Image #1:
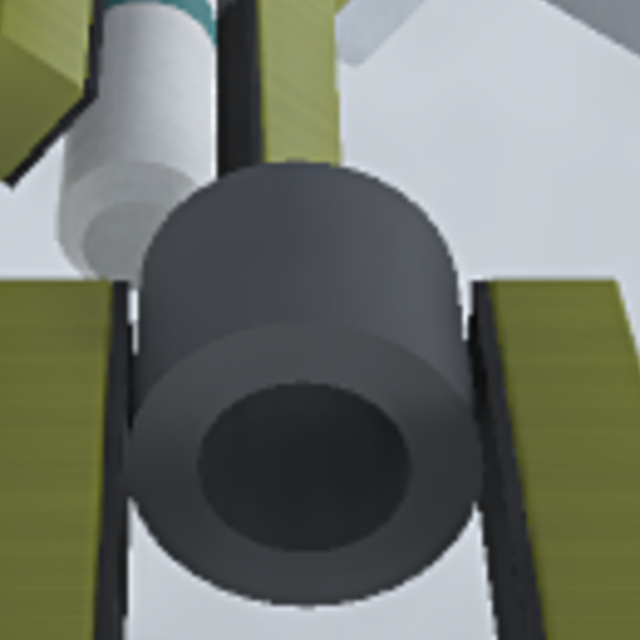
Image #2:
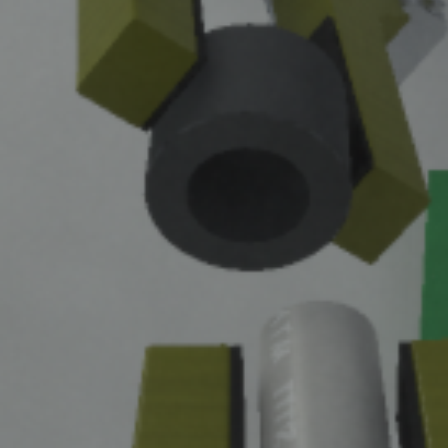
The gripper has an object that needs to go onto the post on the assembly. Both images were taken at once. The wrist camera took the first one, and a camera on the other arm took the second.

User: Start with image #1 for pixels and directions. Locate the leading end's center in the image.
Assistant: (298, 292)
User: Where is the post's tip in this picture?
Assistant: (136, 246)
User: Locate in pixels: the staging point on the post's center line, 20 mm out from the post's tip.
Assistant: (125, 457)
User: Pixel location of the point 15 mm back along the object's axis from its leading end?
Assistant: (303, 457)
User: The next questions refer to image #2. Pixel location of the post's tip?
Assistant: (316, 329)
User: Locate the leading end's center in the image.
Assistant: (247, 196)
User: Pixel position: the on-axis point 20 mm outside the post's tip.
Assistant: (307, 197)
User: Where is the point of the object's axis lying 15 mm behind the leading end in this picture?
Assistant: (251, 107)
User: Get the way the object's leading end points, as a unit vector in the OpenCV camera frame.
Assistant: [-0.04, 0.50, -0.87]
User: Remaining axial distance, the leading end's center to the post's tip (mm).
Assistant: 9.0 mm
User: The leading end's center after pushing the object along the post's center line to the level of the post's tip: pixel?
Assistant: (248, 257)
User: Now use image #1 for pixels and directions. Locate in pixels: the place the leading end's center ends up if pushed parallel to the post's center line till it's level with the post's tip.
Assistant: (292, 206)
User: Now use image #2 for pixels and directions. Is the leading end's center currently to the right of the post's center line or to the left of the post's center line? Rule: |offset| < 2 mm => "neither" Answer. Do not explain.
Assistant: left
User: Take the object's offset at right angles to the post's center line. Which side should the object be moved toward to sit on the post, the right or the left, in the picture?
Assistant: right
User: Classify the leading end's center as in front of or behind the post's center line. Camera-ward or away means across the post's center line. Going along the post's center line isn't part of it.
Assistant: in front
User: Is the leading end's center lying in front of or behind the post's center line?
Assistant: in front
